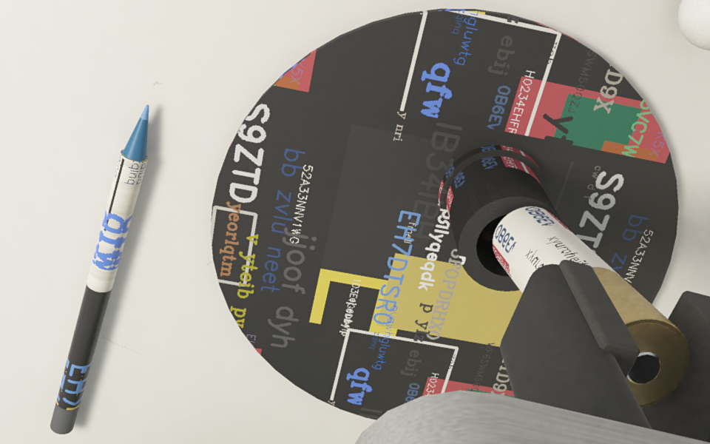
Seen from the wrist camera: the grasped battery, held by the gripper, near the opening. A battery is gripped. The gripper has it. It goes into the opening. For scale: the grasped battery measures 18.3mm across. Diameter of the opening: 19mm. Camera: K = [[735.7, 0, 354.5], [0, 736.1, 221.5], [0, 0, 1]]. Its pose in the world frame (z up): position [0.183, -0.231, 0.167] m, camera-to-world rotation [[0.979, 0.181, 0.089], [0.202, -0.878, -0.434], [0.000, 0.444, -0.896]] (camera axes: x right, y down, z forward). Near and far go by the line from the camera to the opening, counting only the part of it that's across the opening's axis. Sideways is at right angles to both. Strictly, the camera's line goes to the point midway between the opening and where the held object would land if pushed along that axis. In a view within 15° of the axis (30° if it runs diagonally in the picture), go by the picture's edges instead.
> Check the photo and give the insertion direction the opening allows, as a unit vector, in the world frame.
[0.00, 0.00, -1.00]

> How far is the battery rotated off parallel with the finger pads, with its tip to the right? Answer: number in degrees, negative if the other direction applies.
-3

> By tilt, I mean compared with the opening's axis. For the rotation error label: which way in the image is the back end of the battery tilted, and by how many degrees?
Right, 8°

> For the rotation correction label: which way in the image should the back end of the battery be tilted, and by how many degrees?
Left, 8°

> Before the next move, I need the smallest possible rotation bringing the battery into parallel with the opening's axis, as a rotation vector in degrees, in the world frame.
[8, -3, 0]

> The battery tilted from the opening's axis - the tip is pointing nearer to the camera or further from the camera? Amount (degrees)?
5 degrees further

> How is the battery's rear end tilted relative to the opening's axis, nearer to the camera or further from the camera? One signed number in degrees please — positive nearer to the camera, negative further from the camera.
5

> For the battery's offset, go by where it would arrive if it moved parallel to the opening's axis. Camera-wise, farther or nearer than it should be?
Nearer
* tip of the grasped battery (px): x=526, y=239
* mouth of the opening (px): x=512, y=245
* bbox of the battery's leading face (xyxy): [492, 206, 560, 272]
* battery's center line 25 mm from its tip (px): x=560, y=277
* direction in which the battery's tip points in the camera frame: [-0.09, -0.32, 0.94]
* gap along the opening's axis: 2.4 mm
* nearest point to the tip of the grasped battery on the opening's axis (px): x=513, y=249
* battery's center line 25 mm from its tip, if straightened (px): x=549, y=290
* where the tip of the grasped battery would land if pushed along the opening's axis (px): x=524, y=235
